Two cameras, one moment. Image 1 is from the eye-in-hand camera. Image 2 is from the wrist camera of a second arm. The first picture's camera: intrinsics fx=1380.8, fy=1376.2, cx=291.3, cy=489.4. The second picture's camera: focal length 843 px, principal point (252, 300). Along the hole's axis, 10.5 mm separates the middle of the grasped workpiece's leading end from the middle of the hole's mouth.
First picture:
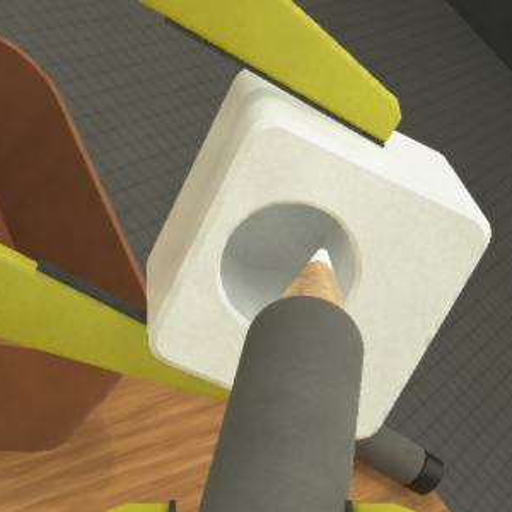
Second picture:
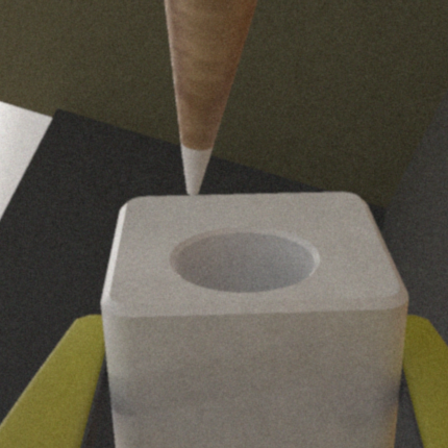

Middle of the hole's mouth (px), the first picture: (289, 270)
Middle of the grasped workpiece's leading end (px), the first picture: (322, 253)
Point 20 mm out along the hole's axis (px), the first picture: (302, 321)
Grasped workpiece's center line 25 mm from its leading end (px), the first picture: (308, 326)
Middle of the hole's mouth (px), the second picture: (244, 257)
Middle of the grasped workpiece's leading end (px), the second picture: (192, 192)
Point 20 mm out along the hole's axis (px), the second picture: (243, 128)
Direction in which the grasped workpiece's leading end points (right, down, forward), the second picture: [-0.12, 0.79, 0.60]
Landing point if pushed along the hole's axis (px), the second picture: (195, 257)
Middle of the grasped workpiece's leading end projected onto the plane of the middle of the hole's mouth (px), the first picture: (314, 230)

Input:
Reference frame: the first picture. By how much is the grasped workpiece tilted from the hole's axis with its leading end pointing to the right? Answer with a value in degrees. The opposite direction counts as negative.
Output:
11

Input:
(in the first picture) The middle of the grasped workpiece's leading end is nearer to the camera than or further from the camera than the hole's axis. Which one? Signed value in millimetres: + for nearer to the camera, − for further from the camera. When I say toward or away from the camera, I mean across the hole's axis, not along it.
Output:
5.1

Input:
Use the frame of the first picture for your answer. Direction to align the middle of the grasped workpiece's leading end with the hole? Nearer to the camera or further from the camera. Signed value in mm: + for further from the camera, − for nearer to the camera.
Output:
5.1

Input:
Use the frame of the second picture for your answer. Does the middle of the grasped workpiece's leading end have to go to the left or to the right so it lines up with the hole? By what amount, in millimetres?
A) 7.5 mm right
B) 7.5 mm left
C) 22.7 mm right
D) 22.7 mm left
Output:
A

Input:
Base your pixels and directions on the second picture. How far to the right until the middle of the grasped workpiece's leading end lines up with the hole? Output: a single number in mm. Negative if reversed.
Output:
7.5
